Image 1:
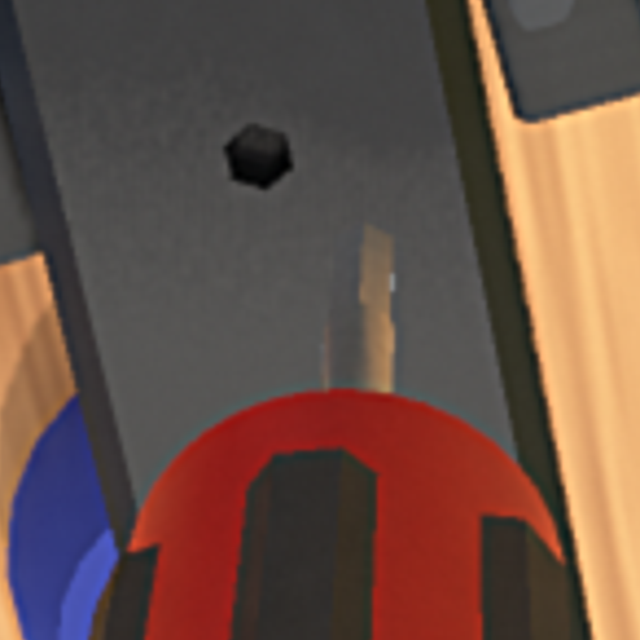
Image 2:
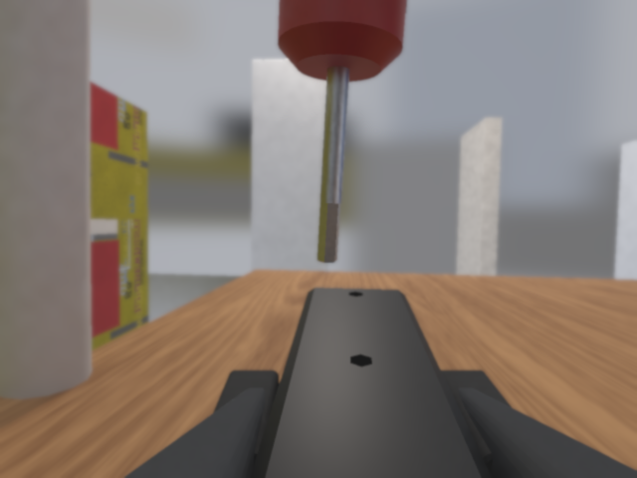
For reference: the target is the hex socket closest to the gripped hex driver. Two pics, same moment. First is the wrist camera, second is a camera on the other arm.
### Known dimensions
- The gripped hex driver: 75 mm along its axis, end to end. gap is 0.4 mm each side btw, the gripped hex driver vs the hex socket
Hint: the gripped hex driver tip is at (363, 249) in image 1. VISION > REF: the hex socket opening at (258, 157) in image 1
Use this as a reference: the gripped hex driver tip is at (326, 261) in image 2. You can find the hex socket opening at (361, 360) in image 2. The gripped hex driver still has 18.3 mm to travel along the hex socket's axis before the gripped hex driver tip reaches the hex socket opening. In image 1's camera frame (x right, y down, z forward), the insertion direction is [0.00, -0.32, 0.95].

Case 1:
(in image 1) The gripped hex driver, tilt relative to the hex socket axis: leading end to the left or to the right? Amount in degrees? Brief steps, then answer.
Leading end at (363, 249)
30 mm back along its center line: (347, 536)
If it were straight, that would be at (373, 503)
The difference has a component of 25.5 px to the left
At about 21.89 px/mm, that's 25.5 / 21.89 = 1.2 mm
Its rear end leans asin(1.2 / 30) = 2° that way, so its leading end points to the right
Answer: 2° right
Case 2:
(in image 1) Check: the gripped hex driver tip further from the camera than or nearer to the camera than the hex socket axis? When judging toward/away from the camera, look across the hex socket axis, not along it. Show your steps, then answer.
Image 1: leading end at (363, 249), hex socket at (258, 157)
Image 2: leading end at (326, 261), hex socket at (361, 360)
Let g be the gap along the axis, d the offset away from image 1's camera, and s the offset to the right in image 1
s ≈ 6.1 mm
In image 1 it looks 4.8 mm out along the axis: 0.35 g + 0.93 d - 0.04 s = 4.8
In image 2 it looks 15.6 mm out along the axis: 0.87 g + 0.49 d + 0.07 s = 15.6
Solving: g = 18.3 mm, d = -1.4 mm
Answer: Nearer
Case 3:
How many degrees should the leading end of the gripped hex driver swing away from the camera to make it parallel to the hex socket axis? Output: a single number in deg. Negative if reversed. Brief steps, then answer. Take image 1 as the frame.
If it were straight, the gripped hex driver would be seen about 22° from end-on
It's seen about 26° from end-on
Its rear end leans 26 - 22 = 4° further from the camera, so its leading end points nearer to the camera
Answer: 4
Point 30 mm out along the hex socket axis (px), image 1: (248, 365)
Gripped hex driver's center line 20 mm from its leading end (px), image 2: (334, 141)
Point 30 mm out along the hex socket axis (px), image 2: (365, 192)
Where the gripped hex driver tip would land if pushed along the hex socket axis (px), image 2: (326, 359)
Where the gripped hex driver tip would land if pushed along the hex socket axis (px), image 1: (359, 133)
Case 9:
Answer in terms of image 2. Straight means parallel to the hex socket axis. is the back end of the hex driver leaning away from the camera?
yes
